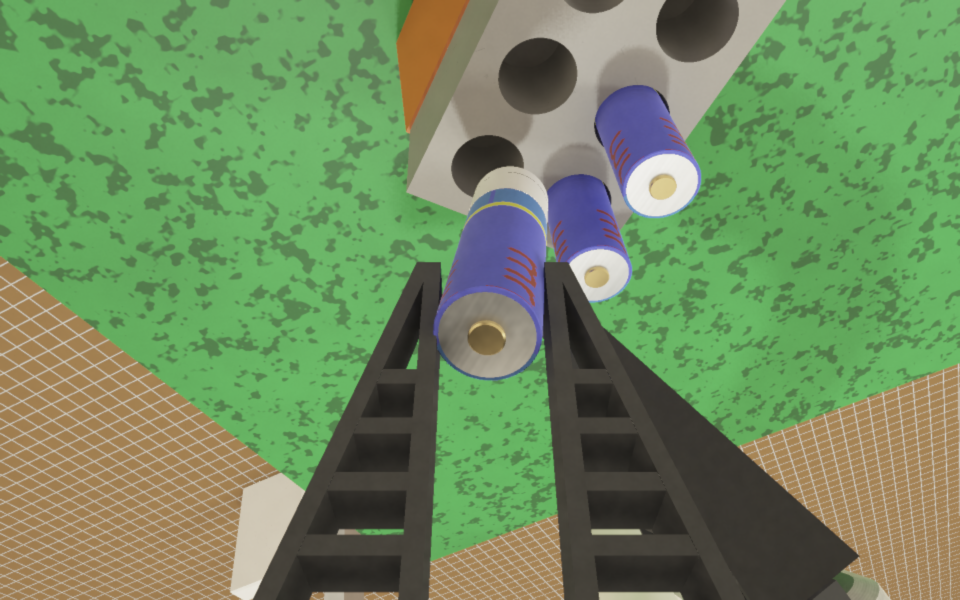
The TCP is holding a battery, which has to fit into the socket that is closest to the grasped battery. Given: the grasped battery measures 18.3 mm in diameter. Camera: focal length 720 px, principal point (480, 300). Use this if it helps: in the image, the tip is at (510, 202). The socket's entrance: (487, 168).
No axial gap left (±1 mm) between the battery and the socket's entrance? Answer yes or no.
no
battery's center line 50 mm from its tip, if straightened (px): (531, 340)

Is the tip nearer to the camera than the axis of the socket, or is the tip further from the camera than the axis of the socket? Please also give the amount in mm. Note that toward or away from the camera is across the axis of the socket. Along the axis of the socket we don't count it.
nearer, 4.4 mm
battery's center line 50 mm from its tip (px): (494, 294)
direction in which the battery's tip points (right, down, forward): [0.10, -0.46, 0.88]
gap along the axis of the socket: 25.7 mm
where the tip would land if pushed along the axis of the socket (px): (503, 151)
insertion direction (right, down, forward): [-0.05, -0.64, 0.77]
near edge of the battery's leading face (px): (507, 166)
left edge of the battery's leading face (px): (474, 205)

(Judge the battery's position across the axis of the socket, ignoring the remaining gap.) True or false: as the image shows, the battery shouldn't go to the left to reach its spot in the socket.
False

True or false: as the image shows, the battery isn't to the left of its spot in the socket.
True

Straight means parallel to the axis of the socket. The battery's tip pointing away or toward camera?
away

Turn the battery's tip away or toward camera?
toward
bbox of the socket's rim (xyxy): [451, 135, 523, 199]
